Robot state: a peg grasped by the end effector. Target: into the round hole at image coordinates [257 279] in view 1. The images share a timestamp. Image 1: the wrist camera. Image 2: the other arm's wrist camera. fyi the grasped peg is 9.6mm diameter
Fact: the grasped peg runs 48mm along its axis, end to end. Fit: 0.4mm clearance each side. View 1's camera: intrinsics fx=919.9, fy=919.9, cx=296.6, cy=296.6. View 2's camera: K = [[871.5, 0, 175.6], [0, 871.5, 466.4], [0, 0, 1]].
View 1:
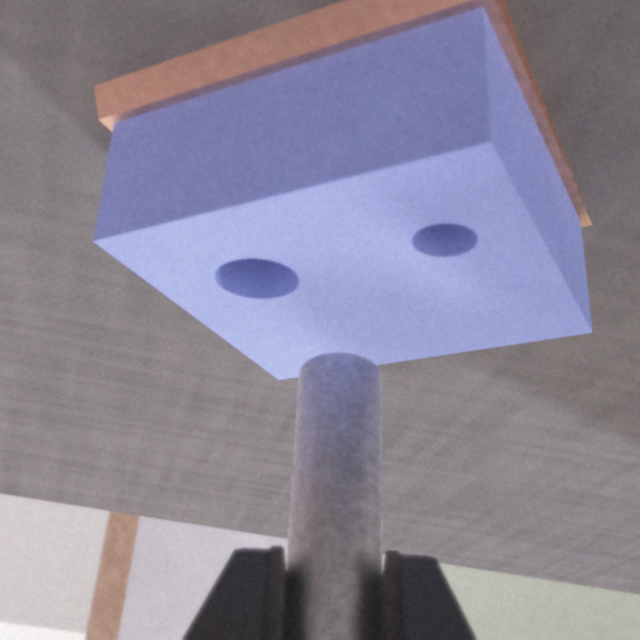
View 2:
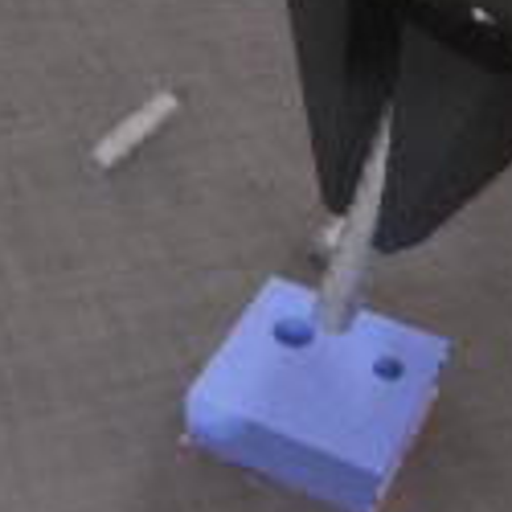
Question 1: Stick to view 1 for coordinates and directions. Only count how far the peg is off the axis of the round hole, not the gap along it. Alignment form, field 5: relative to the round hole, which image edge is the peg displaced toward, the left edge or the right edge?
Right edge
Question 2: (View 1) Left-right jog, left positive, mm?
10.5 mm
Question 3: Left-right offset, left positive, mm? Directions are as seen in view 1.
-10.5 mm
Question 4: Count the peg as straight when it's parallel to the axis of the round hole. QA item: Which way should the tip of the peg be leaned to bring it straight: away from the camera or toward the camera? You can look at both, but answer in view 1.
The tip should be leaned 11.4° toward the camera.
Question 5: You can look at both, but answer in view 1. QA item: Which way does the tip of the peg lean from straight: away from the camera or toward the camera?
The tip leans 11.4° away from the camera.
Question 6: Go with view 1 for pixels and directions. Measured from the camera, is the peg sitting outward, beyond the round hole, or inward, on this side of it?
Inward
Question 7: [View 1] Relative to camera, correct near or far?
Far
